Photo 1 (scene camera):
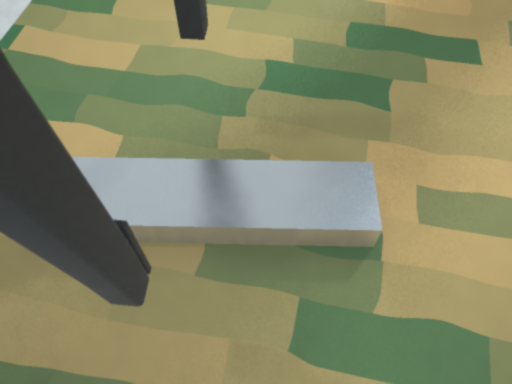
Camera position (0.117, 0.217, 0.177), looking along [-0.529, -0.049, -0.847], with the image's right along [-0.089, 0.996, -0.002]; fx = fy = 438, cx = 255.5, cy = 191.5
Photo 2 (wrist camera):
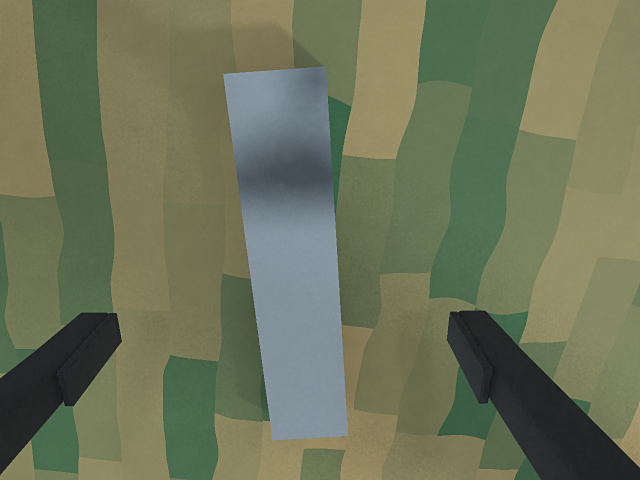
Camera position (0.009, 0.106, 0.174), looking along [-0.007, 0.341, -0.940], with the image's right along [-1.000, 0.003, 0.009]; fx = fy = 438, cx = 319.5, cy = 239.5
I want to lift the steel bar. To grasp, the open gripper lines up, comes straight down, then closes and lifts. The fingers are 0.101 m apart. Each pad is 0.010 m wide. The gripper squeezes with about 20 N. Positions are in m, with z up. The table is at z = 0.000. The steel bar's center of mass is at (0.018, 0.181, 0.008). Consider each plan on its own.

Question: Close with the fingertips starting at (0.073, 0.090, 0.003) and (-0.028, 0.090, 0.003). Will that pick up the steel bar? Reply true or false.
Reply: false

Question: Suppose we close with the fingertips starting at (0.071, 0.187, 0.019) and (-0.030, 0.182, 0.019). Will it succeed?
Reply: No

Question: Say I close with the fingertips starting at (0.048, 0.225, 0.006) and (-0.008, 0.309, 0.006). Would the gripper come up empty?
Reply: Yes

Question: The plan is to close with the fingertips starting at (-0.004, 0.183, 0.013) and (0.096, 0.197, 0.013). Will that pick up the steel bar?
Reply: Yes.

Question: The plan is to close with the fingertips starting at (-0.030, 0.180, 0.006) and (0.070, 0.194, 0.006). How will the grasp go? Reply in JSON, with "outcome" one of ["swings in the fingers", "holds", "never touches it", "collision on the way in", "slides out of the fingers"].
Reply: {"outcome": "holds"}
